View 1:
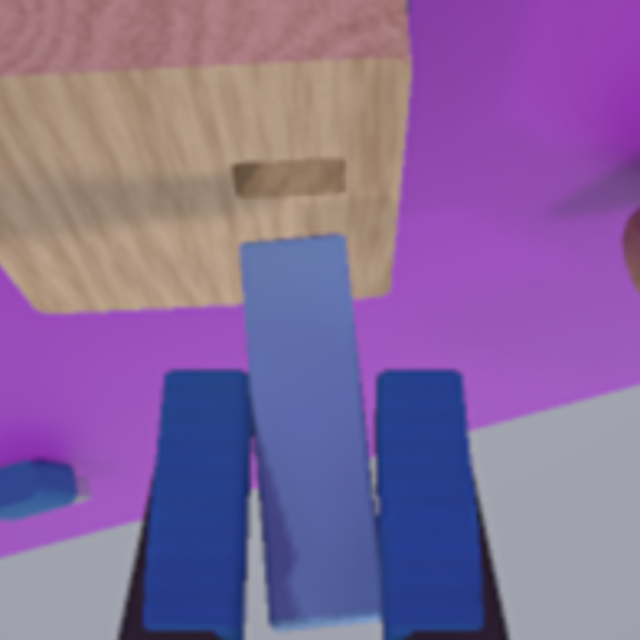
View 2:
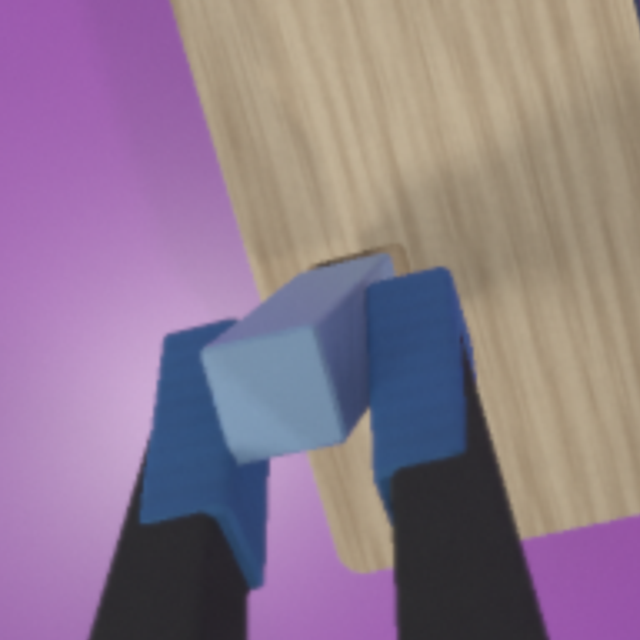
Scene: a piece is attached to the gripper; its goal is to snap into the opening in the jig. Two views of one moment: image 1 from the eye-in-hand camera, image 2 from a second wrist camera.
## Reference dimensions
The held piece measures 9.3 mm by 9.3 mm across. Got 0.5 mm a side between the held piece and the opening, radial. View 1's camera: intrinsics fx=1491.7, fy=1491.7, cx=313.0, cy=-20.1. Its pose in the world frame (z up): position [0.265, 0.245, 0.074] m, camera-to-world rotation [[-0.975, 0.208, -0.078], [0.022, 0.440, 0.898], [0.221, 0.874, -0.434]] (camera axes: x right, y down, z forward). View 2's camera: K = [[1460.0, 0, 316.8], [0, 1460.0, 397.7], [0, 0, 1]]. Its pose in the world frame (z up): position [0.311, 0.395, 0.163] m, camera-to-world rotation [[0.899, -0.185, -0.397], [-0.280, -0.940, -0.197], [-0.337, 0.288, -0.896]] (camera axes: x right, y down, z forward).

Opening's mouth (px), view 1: (289, 179)
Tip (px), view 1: (292, 251)
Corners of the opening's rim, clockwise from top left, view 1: (228, 163), (346, 157), (346, 193), (236, 199)
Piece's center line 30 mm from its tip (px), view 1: (326, 614)
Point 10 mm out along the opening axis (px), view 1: (294, 288)
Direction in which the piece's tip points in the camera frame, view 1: [-0.10, -0.89, 0.44]
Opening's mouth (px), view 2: (366, 304)
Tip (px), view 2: (355, 310)
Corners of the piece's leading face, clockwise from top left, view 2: (295, 273), (390, 250), (414, 346), (321, 367)
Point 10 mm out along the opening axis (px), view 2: (351, 325)
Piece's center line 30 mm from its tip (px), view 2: (275, 394)
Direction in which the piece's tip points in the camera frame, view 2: [0.22, -0.27, 0.94]
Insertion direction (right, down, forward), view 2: [0.17, -0.25, 0.95]
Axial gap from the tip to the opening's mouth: 7 mm
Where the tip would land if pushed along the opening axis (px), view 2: (365, 297)
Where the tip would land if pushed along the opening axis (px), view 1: (289, 181)

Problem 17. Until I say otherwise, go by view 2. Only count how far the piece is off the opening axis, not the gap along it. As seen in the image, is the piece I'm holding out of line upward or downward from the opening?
upward

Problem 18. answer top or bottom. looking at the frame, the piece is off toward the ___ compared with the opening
top

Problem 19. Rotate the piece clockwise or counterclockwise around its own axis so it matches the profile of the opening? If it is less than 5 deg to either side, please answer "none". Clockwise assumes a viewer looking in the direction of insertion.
none

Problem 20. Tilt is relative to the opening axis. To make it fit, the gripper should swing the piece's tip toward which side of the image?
Left

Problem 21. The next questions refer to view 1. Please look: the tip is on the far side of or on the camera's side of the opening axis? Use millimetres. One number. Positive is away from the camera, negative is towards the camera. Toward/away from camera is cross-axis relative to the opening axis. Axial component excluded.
1
